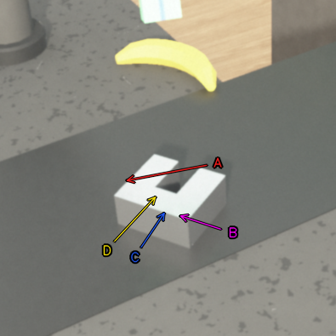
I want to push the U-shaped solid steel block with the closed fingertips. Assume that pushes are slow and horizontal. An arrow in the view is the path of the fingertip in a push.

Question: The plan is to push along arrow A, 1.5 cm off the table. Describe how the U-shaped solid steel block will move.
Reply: It slides, and turns counterclockwise by about 30° (seen from above).
